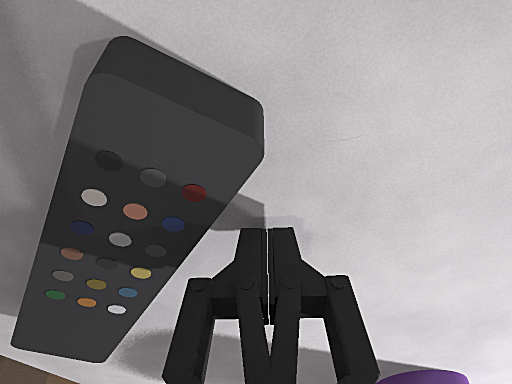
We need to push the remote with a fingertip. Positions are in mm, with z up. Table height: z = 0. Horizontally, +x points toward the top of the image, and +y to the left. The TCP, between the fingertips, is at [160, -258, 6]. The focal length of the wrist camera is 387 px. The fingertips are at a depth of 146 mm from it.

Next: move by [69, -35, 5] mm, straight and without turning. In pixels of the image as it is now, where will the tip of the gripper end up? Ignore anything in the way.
[421, 84]

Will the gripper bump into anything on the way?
No.

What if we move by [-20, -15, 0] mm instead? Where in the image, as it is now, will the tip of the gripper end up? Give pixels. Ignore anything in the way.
[301, 269]

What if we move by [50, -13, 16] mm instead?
[325, 172]
